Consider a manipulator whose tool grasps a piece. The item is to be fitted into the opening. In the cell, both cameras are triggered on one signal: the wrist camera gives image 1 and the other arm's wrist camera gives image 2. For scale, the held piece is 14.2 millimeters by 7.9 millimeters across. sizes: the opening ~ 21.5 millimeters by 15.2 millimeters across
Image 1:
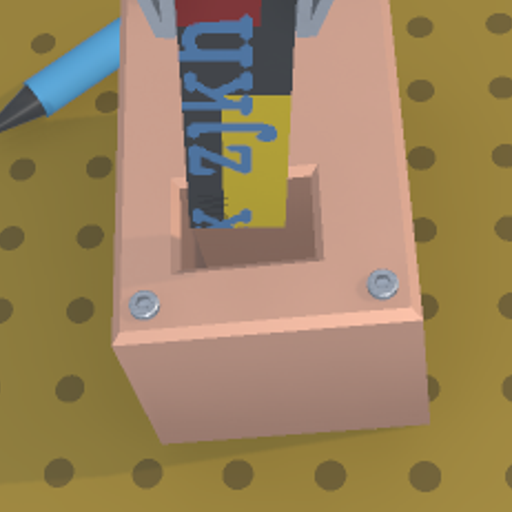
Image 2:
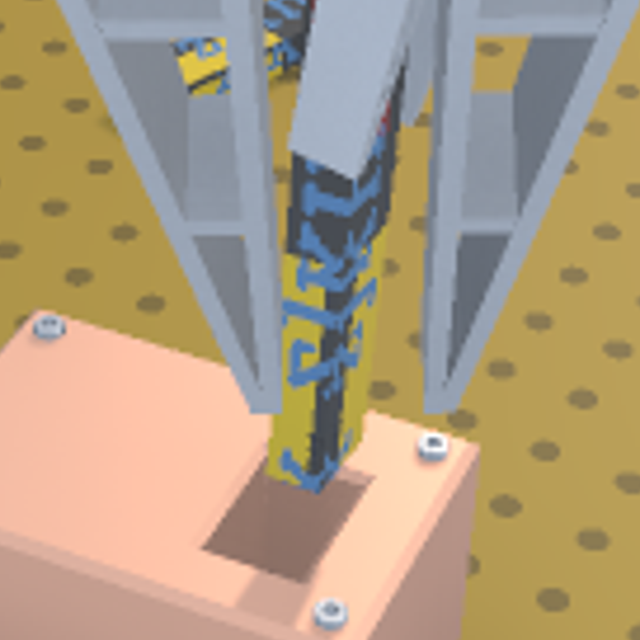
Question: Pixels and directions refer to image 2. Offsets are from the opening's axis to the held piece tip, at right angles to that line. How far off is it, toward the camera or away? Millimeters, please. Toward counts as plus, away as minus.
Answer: +1.7 mm
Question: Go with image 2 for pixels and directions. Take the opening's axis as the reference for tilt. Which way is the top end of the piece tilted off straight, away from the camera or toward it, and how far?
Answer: Away from the camera, 7 degrees
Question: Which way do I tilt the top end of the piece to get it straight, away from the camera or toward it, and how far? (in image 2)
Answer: Toward the camera, 7 degrees
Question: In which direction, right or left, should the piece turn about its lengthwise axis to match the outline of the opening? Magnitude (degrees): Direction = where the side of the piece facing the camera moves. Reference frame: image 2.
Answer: 1° right
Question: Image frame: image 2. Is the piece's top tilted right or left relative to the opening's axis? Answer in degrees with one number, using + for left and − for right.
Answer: -3
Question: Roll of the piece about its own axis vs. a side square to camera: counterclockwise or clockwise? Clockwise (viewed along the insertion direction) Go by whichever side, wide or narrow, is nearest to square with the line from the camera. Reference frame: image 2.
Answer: Clockwise
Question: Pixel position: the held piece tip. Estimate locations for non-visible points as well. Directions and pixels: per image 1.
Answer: [237, 208]
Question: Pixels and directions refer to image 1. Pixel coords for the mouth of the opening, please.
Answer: [245, 218]
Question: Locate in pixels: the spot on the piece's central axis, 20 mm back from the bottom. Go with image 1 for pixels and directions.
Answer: [236, 133]
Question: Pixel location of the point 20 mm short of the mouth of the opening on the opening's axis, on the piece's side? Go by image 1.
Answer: [226, 149]
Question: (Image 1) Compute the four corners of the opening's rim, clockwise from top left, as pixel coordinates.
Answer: [178, 184], [309, 171], [315, 253], [178, 266]
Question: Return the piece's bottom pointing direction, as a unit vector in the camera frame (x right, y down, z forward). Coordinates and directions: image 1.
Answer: [0.02, 0.53, 0.85]
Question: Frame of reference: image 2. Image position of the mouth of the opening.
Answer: [283, 510]
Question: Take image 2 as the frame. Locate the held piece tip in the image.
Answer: [314, 463]
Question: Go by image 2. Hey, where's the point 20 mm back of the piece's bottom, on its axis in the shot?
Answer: [327, 337]
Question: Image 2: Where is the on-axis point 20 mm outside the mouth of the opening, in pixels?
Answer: [285, 401]
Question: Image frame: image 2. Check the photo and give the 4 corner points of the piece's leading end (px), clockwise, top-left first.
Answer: [313, 435], [352, 448], [315, 493], [275, 479]
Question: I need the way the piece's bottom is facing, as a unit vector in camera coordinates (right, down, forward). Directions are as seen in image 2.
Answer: [-0.09, 0.76, 0.64]
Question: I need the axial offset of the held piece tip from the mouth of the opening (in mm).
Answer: 10.4
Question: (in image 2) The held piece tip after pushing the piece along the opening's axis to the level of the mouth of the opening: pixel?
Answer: [312, 519]
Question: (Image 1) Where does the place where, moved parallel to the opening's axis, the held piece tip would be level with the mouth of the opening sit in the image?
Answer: [246, 242]
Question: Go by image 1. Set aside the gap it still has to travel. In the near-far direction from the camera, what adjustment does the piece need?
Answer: Move it farther from the camera.
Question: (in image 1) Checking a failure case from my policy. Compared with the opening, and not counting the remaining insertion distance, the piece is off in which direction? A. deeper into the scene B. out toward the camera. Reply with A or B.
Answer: B
